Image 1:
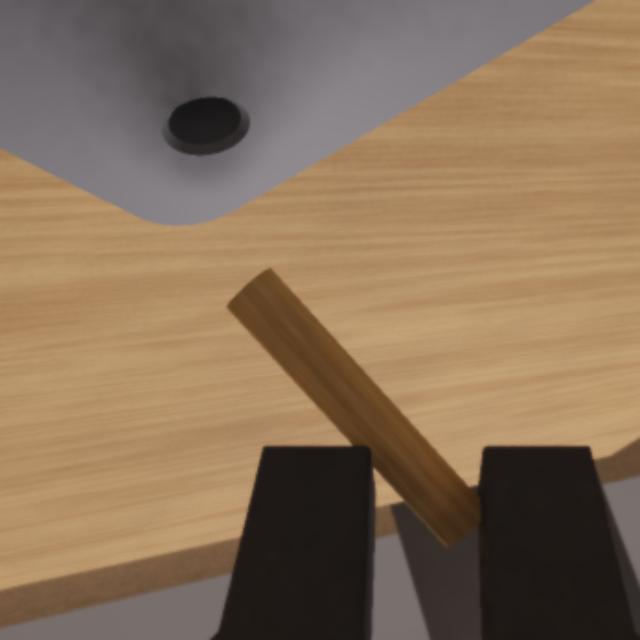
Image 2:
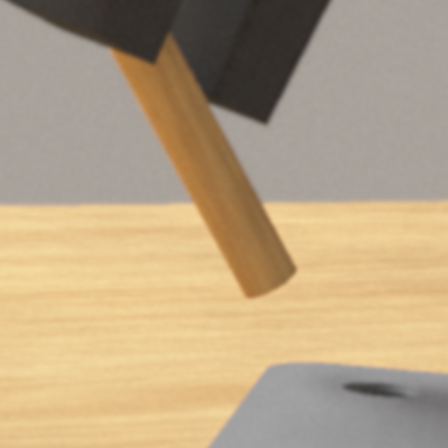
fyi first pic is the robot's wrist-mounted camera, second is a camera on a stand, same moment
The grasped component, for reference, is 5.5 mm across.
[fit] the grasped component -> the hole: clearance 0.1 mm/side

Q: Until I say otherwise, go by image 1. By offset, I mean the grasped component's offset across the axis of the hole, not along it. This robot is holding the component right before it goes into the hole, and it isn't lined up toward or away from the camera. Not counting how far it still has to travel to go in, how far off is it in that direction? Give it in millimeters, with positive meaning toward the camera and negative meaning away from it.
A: -13.0 mm
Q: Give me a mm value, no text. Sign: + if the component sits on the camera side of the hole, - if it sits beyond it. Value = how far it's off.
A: -13.0
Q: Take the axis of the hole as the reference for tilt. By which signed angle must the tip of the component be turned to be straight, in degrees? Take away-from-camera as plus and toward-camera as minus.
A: +19°
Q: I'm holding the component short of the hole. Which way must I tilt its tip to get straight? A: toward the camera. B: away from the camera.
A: B
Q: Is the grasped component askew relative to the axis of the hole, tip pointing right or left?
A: Left
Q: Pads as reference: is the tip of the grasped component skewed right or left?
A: Left
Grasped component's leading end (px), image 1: [248, 288]
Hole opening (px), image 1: [206, 127]
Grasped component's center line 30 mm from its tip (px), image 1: [465, 525]
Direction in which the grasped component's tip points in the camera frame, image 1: [-0.67, -0.74, -0.11]
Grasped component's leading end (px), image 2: [270, 281]
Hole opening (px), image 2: [381, 389]
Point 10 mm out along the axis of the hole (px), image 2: [389, 278]
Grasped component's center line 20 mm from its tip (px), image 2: [169, 95]
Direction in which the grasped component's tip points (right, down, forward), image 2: [0.47, 0.85, 0.24]
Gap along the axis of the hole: 7.9 mm
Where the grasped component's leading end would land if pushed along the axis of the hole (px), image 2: [264, 366]
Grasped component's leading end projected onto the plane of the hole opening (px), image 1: [229, 215]
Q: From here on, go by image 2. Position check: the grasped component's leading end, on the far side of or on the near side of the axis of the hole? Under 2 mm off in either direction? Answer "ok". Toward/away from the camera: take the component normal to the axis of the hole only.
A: Far side
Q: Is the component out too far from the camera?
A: Yes
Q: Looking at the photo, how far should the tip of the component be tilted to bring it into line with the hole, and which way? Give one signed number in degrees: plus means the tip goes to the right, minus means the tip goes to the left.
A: -30°
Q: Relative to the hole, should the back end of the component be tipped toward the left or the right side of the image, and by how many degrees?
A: Toward the right side, 30 degrees
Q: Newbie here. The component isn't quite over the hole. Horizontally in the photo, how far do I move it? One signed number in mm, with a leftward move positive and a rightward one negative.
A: -10.6 mm
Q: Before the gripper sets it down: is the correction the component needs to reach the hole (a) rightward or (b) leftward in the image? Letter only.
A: a
